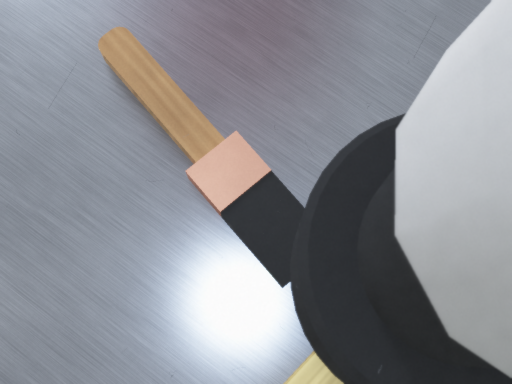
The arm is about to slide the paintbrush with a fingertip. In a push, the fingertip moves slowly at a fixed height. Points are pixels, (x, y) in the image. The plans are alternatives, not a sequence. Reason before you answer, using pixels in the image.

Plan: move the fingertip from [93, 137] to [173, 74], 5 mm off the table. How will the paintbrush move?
Center of mass: [214, 158]
Looking along the push, its line passes 48 mm left of the center of mass.
Pushing on the left turns it clockwise.
Answer: It slides, and turns clockwise by about 20° (seen from above).

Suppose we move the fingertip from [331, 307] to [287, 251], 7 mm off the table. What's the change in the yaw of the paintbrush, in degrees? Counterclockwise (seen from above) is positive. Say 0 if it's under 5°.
Center of mass: [214, 158]
The line of the push goes through the center of mass.
That leaves almost no lever to turn it.
Answer: 0

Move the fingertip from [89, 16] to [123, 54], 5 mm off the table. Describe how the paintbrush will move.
Center of mass: [214, 158]
The line of the push goes through the center of mass.
That leaves almost no lever to turn it.
Answer: It slides along with almost no turn.

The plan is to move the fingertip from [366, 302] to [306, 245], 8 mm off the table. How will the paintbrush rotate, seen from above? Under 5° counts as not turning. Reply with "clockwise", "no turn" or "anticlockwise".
Center of mass: [214, 158]
The line of the push goes through the center of mass.
That leaves almost no lever to turn it.
Answer: no turn
